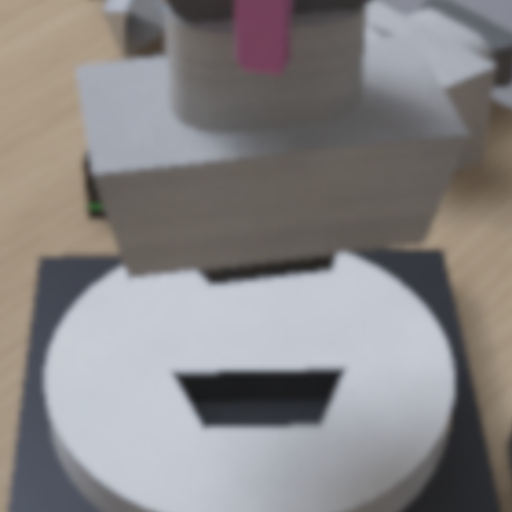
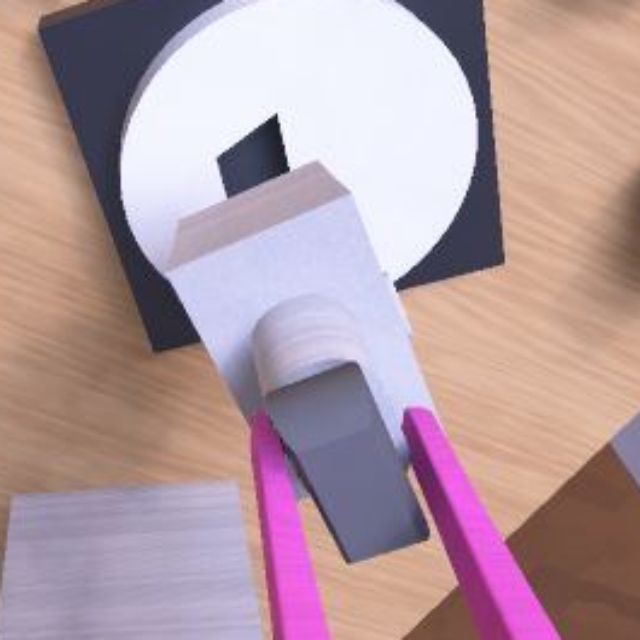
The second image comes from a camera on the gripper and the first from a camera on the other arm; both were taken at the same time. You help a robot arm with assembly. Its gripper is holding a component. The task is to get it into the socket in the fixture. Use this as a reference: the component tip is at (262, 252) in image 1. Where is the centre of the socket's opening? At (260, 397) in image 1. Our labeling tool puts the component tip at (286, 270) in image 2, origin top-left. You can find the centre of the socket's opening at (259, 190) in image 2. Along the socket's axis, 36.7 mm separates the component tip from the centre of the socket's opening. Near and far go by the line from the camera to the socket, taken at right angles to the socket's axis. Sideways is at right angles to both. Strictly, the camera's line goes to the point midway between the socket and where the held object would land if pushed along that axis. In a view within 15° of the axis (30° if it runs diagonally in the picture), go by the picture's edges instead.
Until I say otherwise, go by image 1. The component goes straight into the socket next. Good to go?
Not yet. Twist the component 9° clockwise, as seen from its tail end. Then guide it straight in.
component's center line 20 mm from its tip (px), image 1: (264, 159)
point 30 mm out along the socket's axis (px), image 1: (262, 281)
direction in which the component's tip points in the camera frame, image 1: [-0.01, 0.75, 0.66]
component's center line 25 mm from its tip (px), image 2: (309, 342)
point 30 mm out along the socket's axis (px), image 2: (280, 254)
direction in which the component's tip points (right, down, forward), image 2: [0.02, -0.57, 0.82]
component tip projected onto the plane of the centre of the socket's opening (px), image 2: (259, 190)
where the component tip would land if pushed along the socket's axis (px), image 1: (259, 397)
